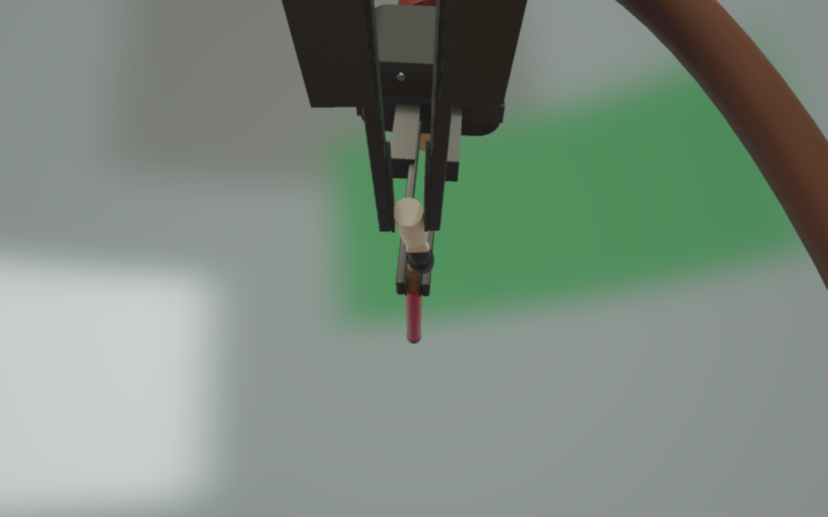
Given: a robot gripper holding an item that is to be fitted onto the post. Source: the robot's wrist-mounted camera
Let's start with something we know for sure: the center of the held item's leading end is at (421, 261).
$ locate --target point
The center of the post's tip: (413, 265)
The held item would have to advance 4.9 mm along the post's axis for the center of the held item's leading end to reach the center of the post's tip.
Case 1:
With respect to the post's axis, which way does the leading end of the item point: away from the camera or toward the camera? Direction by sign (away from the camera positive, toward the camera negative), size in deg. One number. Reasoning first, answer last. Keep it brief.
Leading end at (421, 261)
50 mm back along its center line: (413, 232)
If it were straight, that would be at (422, 213)
The difference has a component of 18.2 px toward the camera
At about 2.39 px/mm, that's 18.2 / 2.39 = 7.6 mm
Its back end leans asin(7.6 / 50) = 9° that way, so its leading end points away from the camera
Answer: 9
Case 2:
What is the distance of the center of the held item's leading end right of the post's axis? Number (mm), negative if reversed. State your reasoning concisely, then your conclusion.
Leading end at (421, 261), post at (413, 265)
Gap along the axis ≈ 4.9 mm
Pushed straight on, it lands at (421, 265)
Its miss has a component of 7.9 px right
Scale that way ≈ 2.15 px/mm
Offset = 7.9 / 2.15 = 3.7 mm
Answer: 3.7
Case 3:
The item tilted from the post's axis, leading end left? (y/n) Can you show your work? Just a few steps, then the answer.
Leading end at (421, 261)
50 mm back along its center line: (413, 232)
If it were straight, that would be at (422, 213)
The difference has a component of 9.0 px left
At about 2.64 px/mm, that's 9.0 / 2.64 = 3.4 mm
Its back end leans asin(3.4 / 50) = 4° that way, so its leading end points right
Answer: No
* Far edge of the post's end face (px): (413, 259)
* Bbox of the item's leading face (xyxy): [408, 249, 434, 274]
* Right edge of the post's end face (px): (419, 265)
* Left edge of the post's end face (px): (407, 265)
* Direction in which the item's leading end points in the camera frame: [0.07, 0.22, 0.97]
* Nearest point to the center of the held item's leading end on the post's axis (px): (413, 261)
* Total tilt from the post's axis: 10 deg
